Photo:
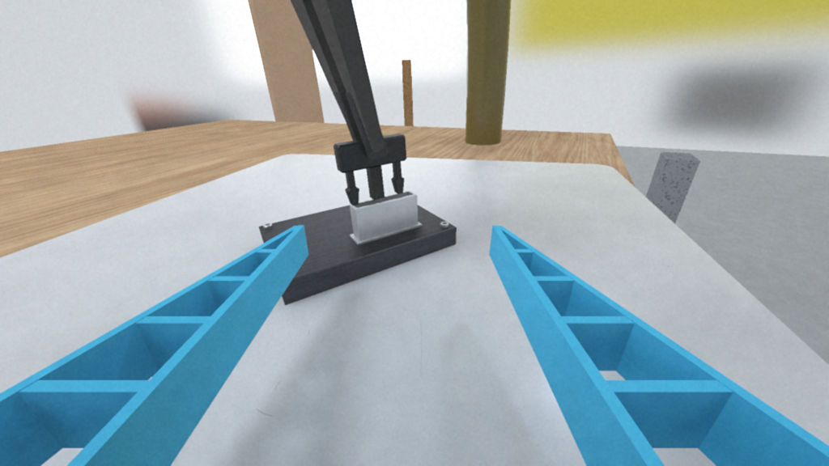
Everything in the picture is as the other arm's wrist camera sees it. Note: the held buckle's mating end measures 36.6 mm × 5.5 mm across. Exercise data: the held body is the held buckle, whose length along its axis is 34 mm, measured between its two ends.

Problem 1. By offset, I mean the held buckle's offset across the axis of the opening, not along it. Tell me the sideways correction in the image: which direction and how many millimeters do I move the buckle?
Right, 4.0 mm
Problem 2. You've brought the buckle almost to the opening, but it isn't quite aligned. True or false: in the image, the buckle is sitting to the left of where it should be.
True
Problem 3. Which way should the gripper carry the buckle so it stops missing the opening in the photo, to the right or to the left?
It should carry it to the right.
